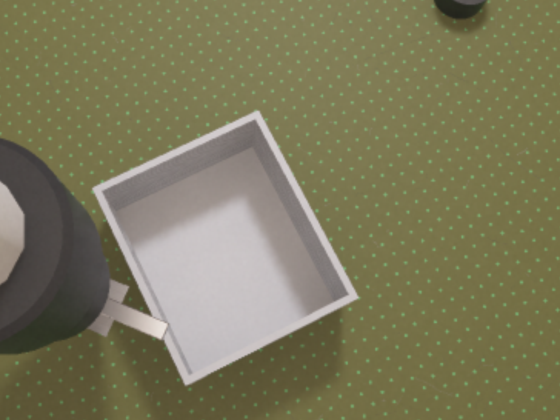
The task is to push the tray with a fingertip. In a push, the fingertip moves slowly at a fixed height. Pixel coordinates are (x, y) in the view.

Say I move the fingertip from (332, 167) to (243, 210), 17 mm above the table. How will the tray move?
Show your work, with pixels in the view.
In the view, it goes mostly left.
The center of mass is at (223, 252).
The push's line passes above the center of mass.
Pushing left, above the center of mass, turns it counterclockwise.
Answer: It slides, and turns counterclockwise by about 20° (seen from above).
